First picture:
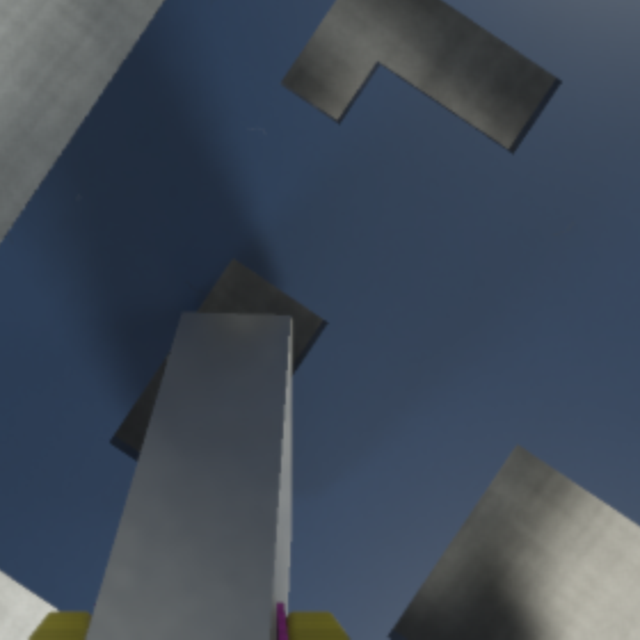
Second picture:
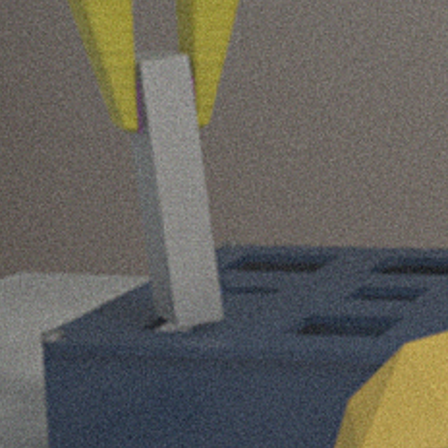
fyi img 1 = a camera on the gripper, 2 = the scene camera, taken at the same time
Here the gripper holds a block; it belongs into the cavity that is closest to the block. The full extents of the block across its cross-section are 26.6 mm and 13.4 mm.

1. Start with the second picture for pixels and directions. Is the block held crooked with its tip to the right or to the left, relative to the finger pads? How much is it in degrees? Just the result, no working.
5° right
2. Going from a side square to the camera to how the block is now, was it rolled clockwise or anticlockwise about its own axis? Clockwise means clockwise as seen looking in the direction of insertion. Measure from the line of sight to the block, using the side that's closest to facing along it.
anticlockwise
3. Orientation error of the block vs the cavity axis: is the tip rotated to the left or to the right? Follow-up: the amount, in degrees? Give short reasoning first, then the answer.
Tip at x=189, y=316
50 mm back along its center line: x=164, y=141
If it were straight, that would be at x=179, y=139
The difference has a component of 15.3 px to the left
At about 3.6 px/mm, that's 15.3 / 3.6 = 4.2 mm
Its rear end leans asin(4.2 / 50) = 5° that way, so its tip points to the right
So: 5° right
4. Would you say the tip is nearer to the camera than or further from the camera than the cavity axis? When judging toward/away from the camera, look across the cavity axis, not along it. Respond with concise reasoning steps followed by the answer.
The second picture: tip at x=189, y=316, cavity at x=178, y=321
The first picture: tip at x=236, y=421, cavity at x=218, y=382
Let g be the gap along the axis, d the offset away from the second picture's camera, and s the offset to the right in the second picture
s ≈ 3.1 mm
In the second picture it looks 1.1 mm out along the axis: 0.98 g + 0.19 d = 1.1
In the first picture it looks 4.5 mm out along the axis: 0.38 g - 0.89 d + 0.24 s = 4.5
Solving: g = 1.8 mm, d = -3.5 mm
So: nearer
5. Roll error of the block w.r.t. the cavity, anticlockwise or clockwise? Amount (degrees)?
34° anticlockwise
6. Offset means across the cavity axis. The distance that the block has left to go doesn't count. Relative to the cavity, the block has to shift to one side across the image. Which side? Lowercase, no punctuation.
left
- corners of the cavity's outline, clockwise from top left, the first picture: x=233, y=258, x=328, y=322, x=204, y=507, x=108, y=442
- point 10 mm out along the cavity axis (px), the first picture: x=219, y=417
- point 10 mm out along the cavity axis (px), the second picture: x=176, y=286
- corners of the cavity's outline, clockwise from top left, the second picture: x=137, y=329, x=171, y=311, x=217, y=312, x=185, y=331
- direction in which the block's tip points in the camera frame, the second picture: [0.10, 0.95, 0.30]
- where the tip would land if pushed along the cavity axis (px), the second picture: x=189, y=322
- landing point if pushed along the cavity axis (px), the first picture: x=236, y=415
